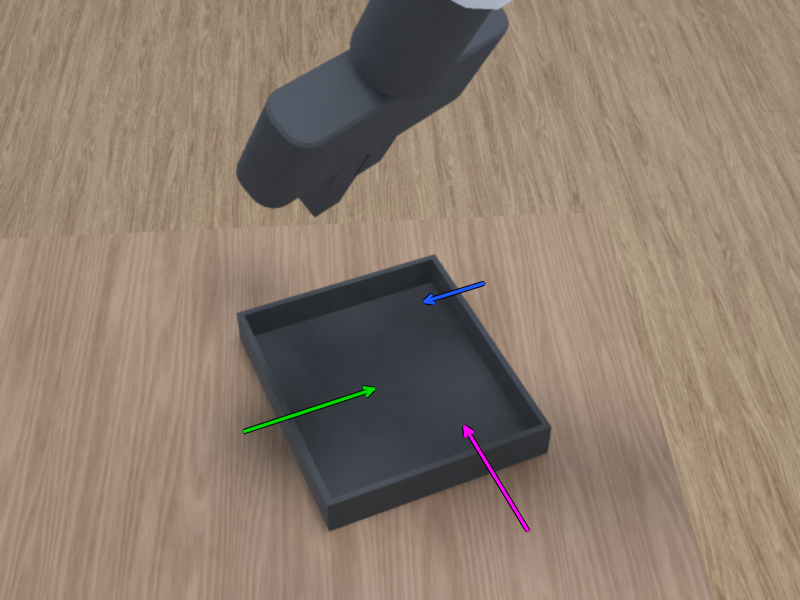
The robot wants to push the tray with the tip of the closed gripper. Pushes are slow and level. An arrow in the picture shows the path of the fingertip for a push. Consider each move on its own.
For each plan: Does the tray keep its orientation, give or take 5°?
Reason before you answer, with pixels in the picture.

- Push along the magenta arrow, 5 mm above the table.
Center of mass: [386, 386]
Path: [527, 530] to [464, 427]
Looking along the push, its line passes 31 mm right of the center of mass.
Pushing on the right turns it counterclockwise.
Answer: No

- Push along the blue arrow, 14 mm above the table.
Center of mass: [386, 386]
Path: [483, 283] to [424, 301]
Looking along the push, its line passes 53 mm right of the center of mass.
Pushing on the right turns it counterclockwise.
Answer: No
